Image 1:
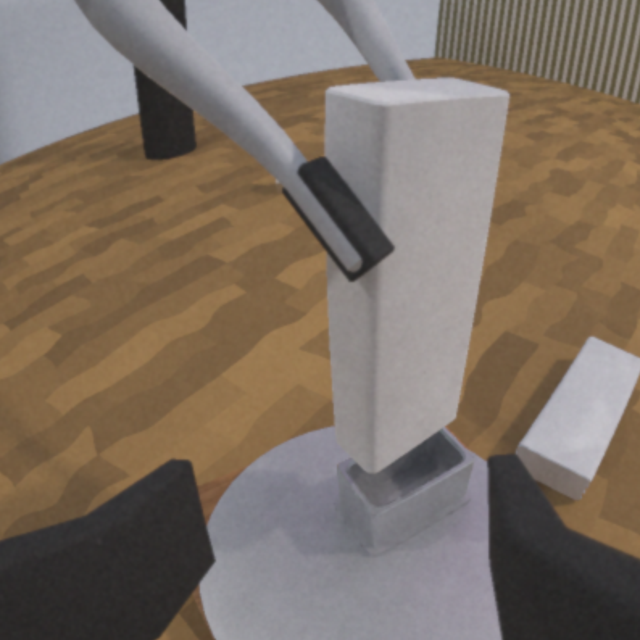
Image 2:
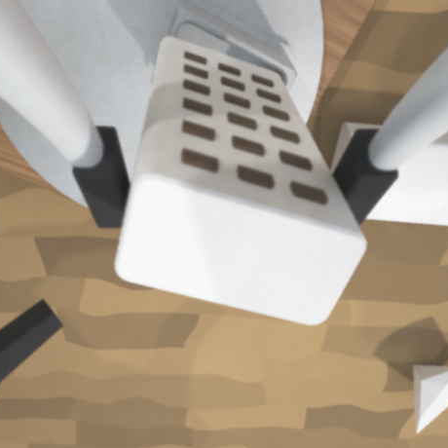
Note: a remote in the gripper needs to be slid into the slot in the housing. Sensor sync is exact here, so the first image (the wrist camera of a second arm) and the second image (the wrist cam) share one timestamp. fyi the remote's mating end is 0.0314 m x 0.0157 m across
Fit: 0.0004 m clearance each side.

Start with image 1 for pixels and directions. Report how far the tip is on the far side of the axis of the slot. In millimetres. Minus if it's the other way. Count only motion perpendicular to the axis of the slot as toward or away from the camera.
-1.6

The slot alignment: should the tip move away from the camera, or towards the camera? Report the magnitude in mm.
1.6 mm away

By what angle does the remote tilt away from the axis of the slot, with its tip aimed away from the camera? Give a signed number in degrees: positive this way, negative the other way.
-1

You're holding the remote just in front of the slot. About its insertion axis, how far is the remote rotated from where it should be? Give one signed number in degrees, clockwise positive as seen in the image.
-8°

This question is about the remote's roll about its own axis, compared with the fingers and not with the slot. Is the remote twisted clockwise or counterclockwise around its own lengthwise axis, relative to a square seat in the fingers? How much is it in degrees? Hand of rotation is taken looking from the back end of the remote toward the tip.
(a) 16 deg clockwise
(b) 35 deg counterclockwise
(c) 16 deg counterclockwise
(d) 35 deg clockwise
a
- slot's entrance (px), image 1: (406, 462)
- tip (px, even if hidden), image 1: (397, 428)
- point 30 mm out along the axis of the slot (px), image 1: (413, 391)
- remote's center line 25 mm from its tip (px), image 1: (402, 357)
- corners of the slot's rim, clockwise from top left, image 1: (345, 466), (433, 422), (466, 457), (375, 507)
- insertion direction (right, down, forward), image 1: [-0.09, 0.78, 0.62]
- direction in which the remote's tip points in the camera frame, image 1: [-0.09, 0.79, 0.61]
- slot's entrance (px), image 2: (223, 79)
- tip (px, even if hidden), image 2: (215, 87)
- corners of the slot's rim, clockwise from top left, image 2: (182, 20), (288, 76), (259, 130), (159, 81)
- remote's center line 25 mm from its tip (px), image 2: (219, 117)
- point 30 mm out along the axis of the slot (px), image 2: (228, 111)
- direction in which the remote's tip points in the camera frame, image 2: [-0.02, -0.64, 0.76]
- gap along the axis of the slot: 17.3 mm
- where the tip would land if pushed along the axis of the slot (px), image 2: (213, 70)
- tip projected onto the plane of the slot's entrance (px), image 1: (395, 466)
